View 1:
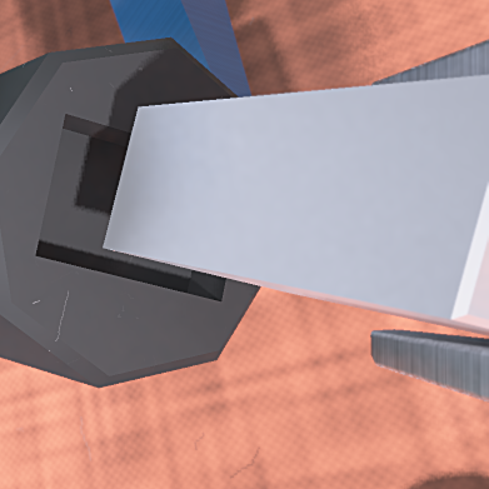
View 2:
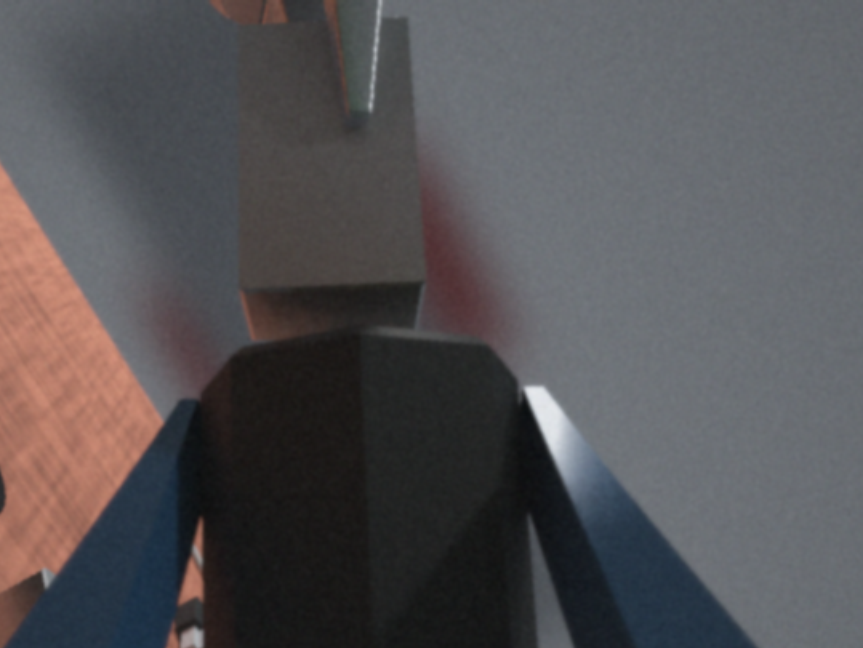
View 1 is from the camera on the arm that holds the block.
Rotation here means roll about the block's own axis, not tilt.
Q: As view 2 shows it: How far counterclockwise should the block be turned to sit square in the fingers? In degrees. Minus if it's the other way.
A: -14
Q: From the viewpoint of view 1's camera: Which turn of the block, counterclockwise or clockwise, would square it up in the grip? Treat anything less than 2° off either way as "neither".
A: counterclockwise
